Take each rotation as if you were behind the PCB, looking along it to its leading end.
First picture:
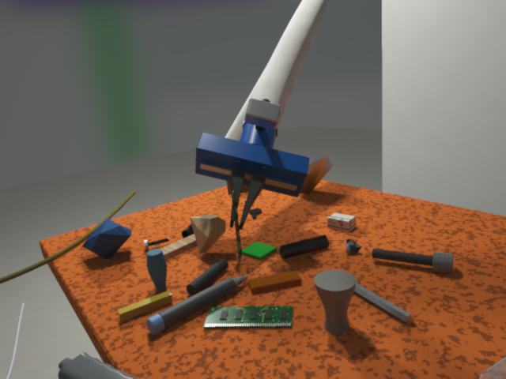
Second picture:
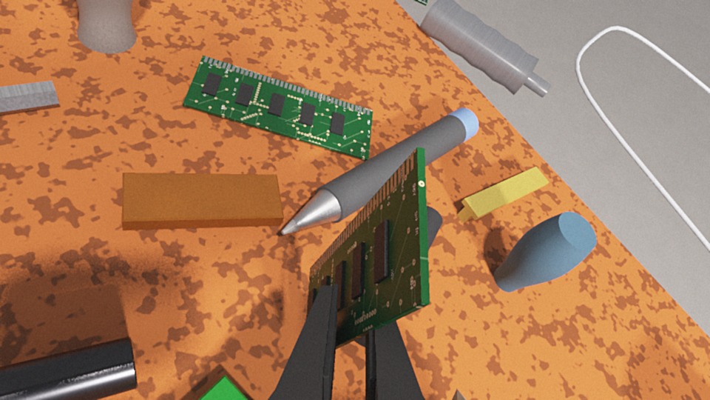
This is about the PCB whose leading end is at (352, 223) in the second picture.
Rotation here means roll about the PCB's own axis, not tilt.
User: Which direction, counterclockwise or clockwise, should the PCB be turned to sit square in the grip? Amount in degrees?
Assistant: Counterclockwise, 19°
